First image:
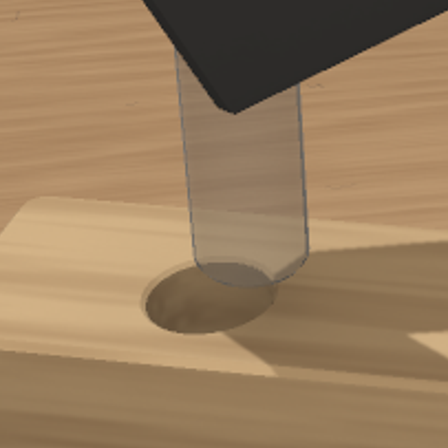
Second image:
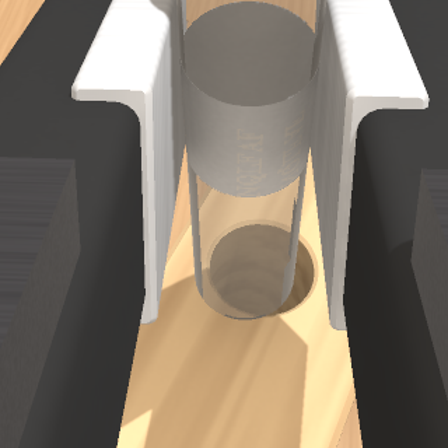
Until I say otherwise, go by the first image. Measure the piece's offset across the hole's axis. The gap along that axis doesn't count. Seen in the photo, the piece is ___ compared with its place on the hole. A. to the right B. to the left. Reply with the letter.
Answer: A
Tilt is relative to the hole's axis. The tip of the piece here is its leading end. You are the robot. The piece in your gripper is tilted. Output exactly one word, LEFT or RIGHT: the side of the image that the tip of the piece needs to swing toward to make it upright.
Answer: RIGHT
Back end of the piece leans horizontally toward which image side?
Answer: Right
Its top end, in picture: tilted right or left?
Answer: right
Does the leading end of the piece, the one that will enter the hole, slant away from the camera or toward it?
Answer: away
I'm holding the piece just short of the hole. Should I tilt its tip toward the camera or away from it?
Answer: Toward the camera.
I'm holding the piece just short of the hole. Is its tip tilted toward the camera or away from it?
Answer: Away from the camera.
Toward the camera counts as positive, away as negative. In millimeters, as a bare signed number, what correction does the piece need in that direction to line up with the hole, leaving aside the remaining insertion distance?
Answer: -3.6
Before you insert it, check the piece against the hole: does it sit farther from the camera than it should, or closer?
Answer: Closer
